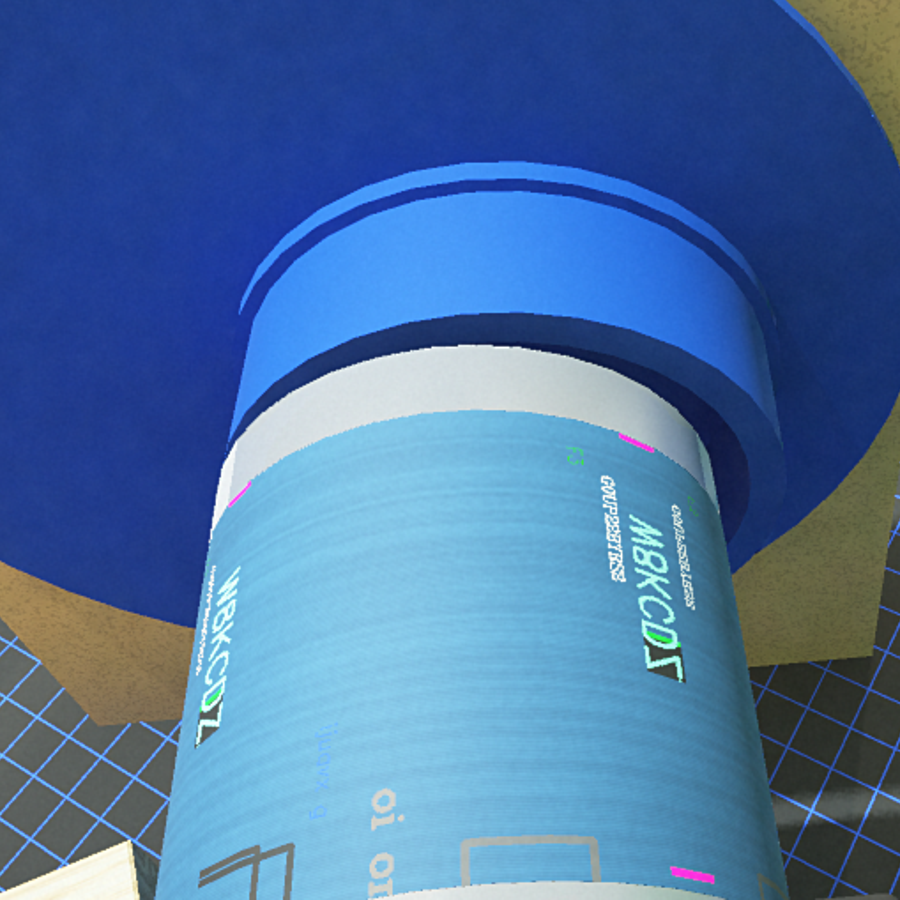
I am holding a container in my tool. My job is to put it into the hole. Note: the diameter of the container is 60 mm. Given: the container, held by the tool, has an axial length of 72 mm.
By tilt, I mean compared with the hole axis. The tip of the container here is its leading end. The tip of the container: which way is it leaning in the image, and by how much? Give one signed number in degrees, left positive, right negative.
2.6°
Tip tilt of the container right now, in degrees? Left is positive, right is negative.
+2.6°
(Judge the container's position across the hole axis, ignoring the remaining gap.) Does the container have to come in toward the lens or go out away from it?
out
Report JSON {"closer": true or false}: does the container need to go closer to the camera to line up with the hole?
{"closer": false}
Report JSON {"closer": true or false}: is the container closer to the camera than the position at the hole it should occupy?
{"closer": true}
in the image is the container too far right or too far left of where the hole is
too far left
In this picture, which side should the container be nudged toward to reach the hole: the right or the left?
It should be nudged toward the right.
